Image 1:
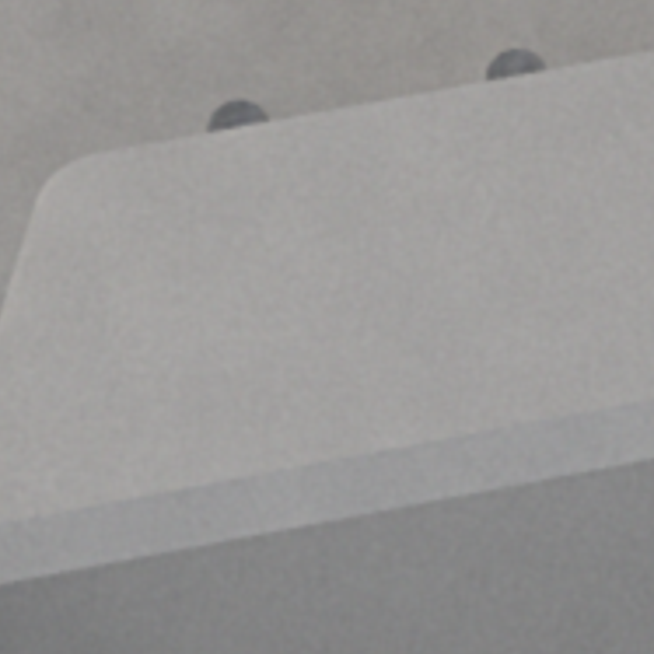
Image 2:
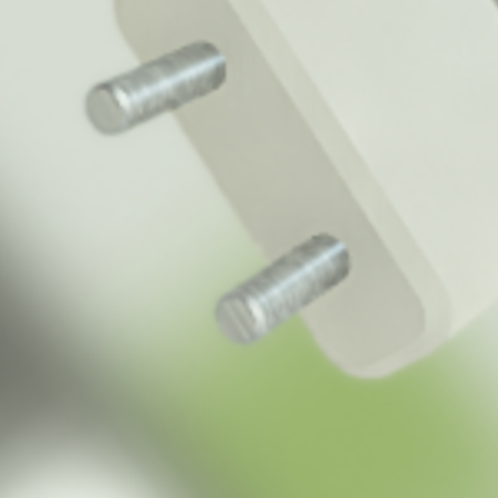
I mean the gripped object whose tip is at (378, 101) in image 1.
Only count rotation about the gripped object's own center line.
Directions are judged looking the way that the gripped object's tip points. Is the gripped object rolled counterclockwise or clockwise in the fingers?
Counterclockwise
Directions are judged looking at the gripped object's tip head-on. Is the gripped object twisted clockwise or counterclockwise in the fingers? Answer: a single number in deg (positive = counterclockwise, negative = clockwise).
-8
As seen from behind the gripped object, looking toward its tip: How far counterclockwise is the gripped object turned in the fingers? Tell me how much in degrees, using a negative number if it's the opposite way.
8
